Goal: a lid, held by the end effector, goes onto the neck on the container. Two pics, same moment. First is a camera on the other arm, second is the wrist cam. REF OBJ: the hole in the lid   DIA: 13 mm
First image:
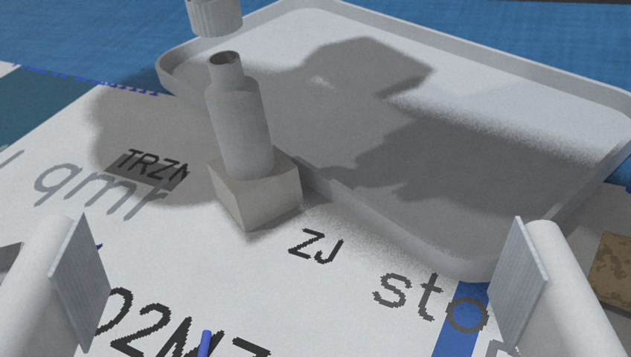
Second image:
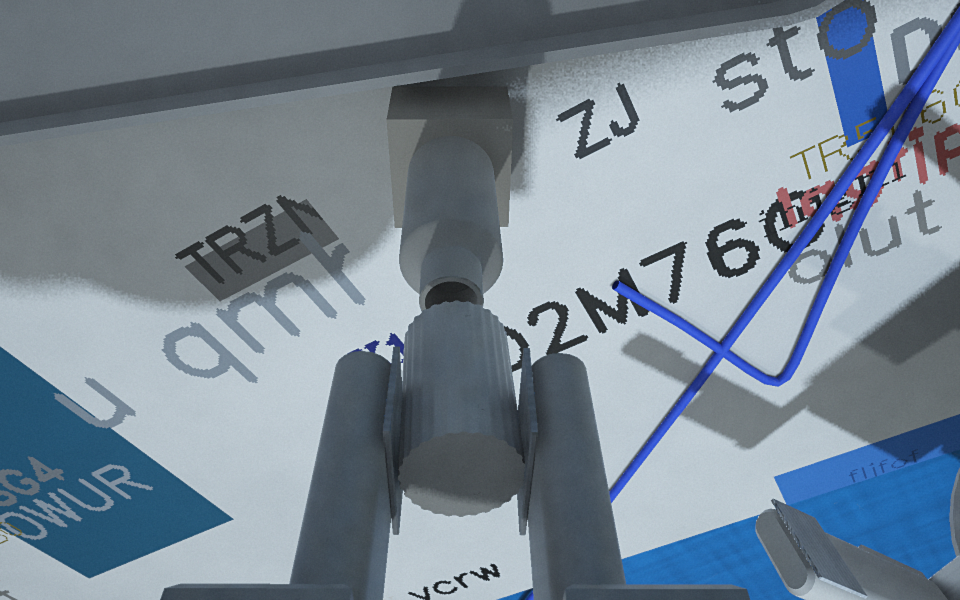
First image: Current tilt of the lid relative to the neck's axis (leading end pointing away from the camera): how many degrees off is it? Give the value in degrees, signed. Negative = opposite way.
+1
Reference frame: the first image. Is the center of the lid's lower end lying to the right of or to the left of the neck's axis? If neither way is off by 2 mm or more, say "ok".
ok
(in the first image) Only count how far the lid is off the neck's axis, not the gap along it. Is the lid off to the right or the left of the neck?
It's off to the right.
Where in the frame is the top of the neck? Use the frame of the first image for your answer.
(223, 57)
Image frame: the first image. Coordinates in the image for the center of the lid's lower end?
(217, 26)
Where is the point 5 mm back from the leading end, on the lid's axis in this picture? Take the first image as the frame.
(214, 12)
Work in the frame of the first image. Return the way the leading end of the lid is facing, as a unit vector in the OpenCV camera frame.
[0.08, 0.75, 0.65]
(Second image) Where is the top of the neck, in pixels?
(451, 302)
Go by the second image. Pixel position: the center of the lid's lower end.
(455, 342)
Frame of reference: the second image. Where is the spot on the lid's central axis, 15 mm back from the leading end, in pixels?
(458, 405)
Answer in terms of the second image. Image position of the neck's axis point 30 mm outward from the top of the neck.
(452, 426)
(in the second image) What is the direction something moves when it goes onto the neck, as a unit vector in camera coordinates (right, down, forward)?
[-0.04, -0.61, 0.79]
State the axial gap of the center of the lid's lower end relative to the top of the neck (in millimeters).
12
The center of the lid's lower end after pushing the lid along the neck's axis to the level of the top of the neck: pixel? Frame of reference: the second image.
(455, 299)
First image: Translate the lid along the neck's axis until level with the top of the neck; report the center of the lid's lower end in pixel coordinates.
(226, 57)
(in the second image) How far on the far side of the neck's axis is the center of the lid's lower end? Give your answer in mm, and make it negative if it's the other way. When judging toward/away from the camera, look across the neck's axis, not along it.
-1
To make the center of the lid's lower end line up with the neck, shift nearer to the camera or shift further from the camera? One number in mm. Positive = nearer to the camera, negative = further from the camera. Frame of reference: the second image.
-1
